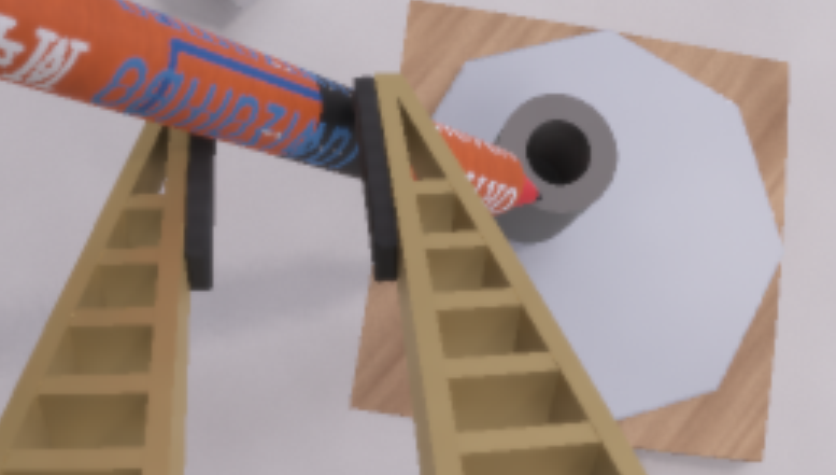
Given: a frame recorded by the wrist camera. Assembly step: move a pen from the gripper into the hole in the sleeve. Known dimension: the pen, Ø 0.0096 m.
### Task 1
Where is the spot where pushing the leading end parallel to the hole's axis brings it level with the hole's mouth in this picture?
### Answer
(539, 198)
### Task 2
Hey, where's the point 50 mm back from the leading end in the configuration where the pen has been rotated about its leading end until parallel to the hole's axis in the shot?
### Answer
(625, 100)
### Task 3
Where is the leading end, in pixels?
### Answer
(539, 197)
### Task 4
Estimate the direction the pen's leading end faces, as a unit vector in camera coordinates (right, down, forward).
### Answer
[0.61, 0.17, 0.78]
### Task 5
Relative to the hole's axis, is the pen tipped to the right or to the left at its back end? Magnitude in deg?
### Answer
Left, 33.7 deg
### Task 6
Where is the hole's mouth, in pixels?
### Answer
(558, 152)
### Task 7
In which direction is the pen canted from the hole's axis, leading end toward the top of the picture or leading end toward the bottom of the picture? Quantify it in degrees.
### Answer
Up, 2.6 deg
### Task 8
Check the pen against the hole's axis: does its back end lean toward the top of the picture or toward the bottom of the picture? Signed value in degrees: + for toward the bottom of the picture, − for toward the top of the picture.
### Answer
2.6
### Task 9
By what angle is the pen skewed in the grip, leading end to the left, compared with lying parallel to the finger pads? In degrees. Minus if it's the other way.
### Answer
-33.8
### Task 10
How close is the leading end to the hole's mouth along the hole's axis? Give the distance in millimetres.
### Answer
0.4 mm
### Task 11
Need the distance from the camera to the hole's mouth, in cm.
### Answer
18.2 cm
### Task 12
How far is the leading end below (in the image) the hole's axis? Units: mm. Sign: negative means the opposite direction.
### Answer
7.3
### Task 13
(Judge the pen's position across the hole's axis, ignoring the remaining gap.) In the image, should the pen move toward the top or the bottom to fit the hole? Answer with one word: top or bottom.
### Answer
top
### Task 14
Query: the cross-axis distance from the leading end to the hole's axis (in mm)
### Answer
8.2 mm
